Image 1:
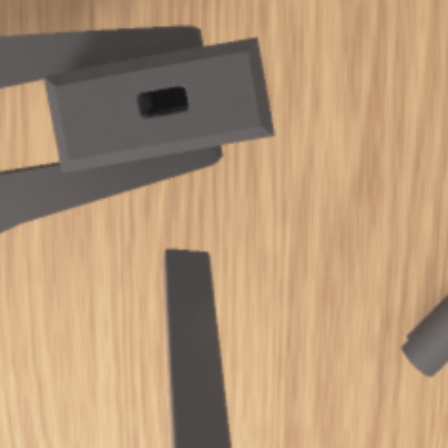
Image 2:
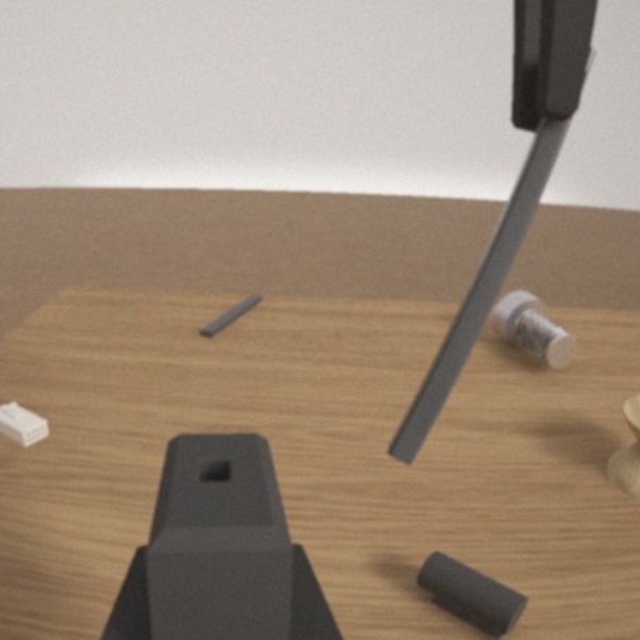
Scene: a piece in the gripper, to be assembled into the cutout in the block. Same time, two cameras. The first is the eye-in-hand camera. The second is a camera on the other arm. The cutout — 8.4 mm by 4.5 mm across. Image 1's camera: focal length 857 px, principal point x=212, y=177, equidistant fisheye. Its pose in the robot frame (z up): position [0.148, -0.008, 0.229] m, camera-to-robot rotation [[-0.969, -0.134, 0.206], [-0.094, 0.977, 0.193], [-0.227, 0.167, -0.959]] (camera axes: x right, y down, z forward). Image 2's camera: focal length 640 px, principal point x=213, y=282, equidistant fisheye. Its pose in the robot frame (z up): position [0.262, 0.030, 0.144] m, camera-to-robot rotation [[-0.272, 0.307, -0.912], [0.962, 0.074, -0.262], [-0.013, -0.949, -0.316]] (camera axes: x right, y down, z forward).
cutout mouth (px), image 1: x=163, y=101
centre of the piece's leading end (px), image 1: x=186, y=258
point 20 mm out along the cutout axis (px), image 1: x=152, y=107
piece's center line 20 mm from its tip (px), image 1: x=192, y=339
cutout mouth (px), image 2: x=214, y=469
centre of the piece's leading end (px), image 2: x=399, y=455
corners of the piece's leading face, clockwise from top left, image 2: x=388, y=443, x=410, y=455, x=411, y=467, x=386, y=454
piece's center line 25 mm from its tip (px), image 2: x=477, y=303
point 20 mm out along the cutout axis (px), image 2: x=212, y=336
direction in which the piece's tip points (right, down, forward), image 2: [-0.43, 0.90, 0.09]
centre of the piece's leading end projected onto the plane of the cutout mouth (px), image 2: x=398, y=464
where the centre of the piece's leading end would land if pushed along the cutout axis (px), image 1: x=186, y=257

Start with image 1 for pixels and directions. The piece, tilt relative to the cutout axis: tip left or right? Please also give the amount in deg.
5 degrees left

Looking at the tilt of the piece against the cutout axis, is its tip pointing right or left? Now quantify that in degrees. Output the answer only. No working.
5 degrees left

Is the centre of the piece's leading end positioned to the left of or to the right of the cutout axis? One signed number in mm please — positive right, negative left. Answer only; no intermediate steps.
+3.9

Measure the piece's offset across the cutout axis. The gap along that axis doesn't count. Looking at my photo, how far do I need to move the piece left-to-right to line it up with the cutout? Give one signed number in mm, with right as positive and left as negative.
-3.9 mm

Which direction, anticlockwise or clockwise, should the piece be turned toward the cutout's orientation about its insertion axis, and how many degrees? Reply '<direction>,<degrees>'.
anticlockwise,19

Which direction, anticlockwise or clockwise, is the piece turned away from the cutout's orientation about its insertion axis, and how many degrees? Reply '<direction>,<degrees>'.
clockwise,19

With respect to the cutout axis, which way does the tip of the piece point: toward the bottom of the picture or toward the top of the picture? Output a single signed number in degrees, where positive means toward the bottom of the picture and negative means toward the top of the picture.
-26

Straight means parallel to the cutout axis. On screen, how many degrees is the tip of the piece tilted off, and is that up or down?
26°, up

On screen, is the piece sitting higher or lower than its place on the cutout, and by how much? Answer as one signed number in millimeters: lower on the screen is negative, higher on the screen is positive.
-27.1 mm

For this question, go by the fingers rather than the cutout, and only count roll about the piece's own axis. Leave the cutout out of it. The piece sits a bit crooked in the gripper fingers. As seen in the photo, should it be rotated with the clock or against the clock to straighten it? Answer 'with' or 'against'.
against

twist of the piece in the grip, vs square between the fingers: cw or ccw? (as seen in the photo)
cw

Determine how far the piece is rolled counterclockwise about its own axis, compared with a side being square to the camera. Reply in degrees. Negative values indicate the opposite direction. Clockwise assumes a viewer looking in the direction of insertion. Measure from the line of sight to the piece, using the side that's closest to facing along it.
-12
